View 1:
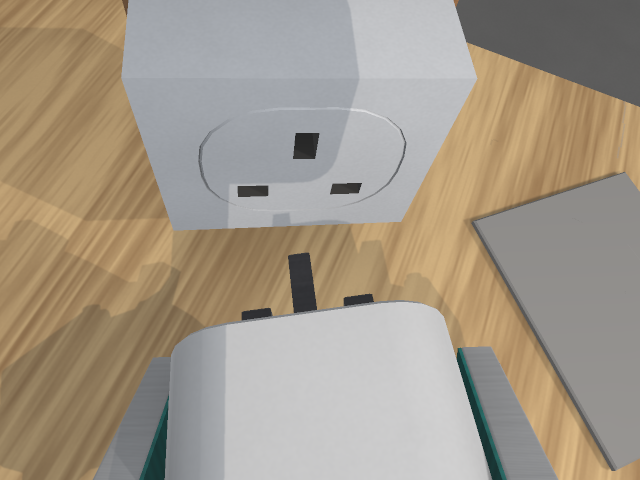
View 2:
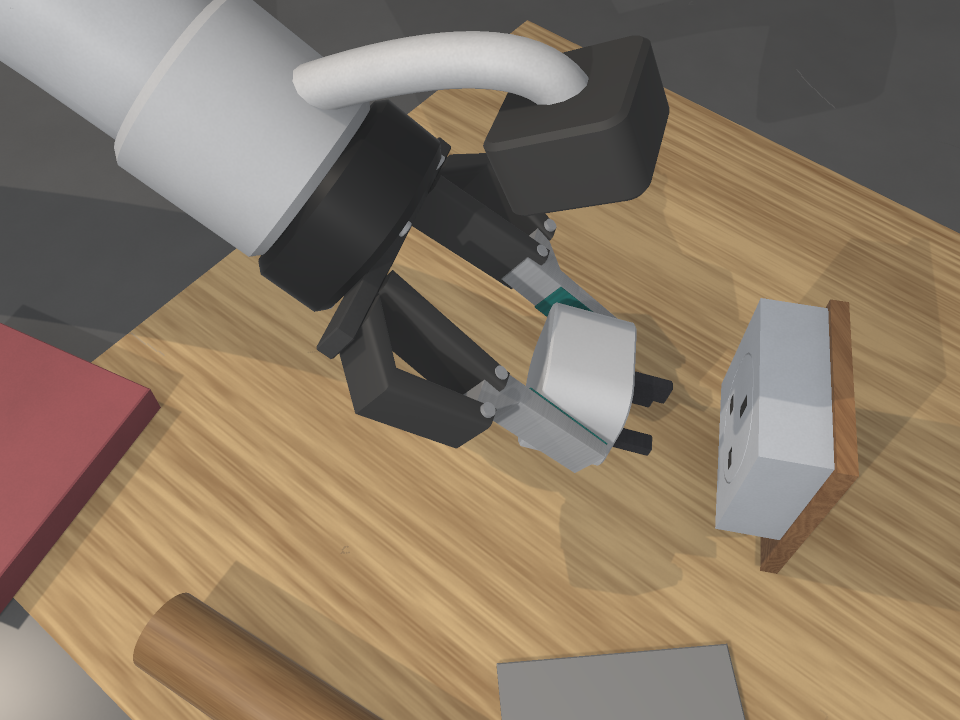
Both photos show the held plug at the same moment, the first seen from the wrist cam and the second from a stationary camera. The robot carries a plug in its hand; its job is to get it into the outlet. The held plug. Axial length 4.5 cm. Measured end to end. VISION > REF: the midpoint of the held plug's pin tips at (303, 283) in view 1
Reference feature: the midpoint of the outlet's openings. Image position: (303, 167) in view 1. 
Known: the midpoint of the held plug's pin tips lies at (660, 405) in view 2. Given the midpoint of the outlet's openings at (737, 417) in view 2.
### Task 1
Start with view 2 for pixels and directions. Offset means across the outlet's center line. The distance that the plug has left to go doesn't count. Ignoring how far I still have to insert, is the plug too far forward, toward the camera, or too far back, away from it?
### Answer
It's too far back.

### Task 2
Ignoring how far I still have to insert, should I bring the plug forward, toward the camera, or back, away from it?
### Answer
I should bring it forward.

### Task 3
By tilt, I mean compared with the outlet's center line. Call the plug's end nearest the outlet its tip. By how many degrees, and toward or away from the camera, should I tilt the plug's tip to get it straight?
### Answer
9 degrees, toward the camera.

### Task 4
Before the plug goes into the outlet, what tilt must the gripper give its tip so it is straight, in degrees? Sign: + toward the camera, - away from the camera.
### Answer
+9°

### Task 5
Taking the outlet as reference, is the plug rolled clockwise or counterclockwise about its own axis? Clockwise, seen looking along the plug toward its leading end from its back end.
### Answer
Counterclockwise

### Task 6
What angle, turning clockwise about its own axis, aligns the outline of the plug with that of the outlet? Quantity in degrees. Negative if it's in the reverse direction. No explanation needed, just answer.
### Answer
8

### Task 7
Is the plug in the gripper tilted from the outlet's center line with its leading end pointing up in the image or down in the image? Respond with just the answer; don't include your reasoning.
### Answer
Down

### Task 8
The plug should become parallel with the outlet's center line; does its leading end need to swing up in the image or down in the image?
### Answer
Up
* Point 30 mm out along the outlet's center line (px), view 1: (316, 296)
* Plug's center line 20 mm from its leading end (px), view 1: (315, 379)
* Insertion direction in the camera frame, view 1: [-0.10, -0.90, 0.43]
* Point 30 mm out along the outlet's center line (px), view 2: (650, 403)
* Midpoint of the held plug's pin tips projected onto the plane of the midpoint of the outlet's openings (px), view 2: (735, 418)
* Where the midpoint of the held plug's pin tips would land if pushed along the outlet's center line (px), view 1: (294, 175)

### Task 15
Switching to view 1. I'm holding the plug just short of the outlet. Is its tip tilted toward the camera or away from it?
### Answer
Away from the camera.

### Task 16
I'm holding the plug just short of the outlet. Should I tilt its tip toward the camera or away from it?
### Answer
Toward the camera.
